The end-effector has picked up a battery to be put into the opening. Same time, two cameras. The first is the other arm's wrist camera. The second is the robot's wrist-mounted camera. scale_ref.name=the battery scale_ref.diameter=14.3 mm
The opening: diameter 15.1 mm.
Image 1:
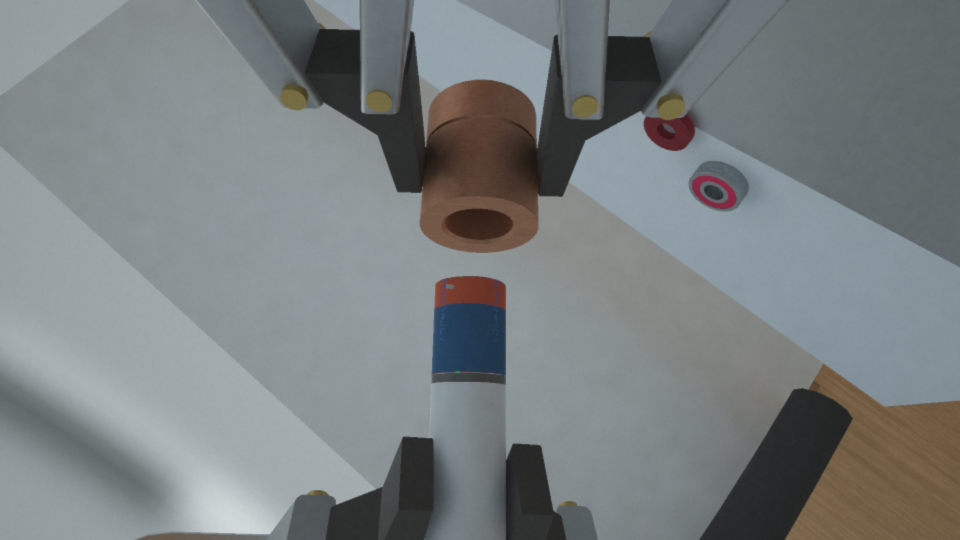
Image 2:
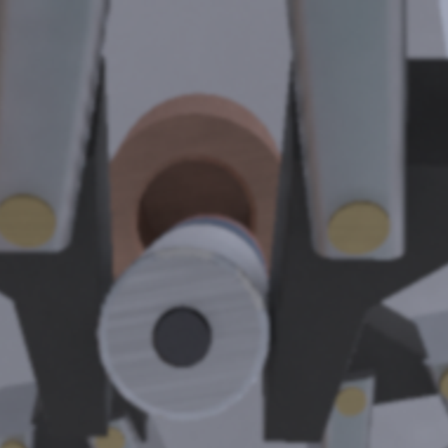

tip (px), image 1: [470, 284]
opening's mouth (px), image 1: [478, 227]
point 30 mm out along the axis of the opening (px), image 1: [474, 361]
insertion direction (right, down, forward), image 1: [0.03, -0.92, 0.40]
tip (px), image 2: [207, 277]
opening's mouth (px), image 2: [193, 221]
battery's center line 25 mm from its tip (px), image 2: [197, 301]
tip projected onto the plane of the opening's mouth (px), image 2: [208, 252]
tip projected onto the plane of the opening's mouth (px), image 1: [472, 218]

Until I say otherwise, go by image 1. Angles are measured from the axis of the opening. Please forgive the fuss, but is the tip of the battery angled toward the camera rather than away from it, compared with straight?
Yes

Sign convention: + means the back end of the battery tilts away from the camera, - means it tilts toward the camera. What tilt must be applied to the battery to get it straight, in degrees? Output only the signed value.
-7

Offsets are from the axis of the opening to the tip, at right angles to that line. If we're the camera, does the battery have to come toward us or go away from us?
away from us

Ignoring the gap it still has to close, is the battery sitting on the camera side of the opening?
Yes

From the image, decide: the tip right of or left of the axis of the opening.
left

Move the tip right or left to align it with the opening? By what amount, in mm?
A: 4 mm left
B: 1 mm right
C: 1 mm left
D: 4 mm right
B

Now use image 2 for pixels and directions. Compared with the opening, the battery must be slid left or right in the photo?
Left

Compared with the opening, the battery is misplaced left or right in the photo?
Right

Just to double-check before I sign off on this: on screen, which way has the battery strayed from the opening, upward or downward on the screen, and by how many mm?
Downward, 4 mm
